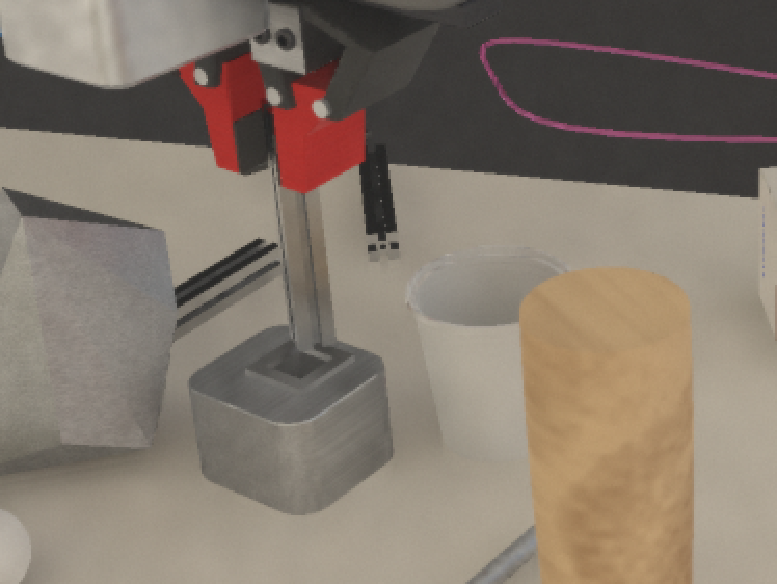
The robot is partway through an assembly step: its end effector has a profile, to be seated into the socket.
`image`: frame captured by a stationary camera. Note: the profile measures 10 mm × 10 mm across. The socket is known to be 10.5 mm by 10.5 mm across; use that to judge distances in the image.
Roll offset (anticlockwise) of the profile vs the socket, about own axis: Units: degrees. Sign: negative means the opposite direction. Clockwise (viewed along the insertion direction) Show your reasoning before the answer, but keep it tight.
Across its tip, its midline runs from (294, 344) to (331, 335)
Matched to the socket, that would run from (300, 347) to (326, 331)
So it's rolled about 32° clockwise
So: -32

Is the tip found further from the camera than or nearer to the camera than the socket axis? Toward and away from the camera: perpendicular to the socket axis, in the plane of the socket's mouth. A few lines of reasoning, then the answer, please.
Tip at (313, 339), socket at (299, 361)
Gap along the axis ≈ 4.0 mm
Pushed straight in, it lands at (314, 352)
Its miss has a component of 7.0 px further from the camera
Scale that way ≈ 1.93 px/mm
Offset = 7.0 / 1.93 = 3.6 mm
So: Further

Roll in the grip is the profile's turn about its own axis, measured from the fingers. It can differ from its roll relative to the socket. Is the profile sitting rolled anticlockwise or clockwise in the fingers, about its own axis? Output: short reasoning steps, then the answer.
Across its tip, its midline runs from (294, 344) to (331, 335)
Square in the fingers, that would run from (300, 347) to (326, 331)
So it's rolled about 32° clockwise
So: Clockwise

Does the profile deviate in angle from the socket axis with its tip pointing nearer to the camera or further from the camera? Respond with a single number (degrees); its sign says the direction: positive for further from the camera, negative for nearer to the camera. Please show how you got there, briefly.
If it were straight, the profile would be seen about 60° from end-on
It's seen about 60° from end-on
Its tail end leans 60 - 60 = 0°
So: 0

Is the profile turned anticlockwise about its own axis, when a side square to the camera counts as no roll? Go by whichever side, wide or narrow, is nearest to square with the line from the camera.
Yes

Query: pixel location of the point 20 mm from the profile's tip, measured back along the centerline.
(305, 273)

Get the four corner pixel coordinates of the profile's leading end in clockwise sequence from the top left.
(290, 335), (326, 326), (336, 343), (299, 352)

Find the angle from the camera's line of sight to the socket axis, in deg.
59

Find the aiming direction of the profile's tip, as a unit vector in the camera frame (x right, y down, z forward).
[0.03, 0.91, 0.42]

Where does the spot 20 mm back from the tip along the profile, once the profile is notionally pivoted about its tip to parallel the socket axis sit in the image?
(305, 273)

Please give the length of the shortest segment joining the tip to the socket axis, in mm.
5.6
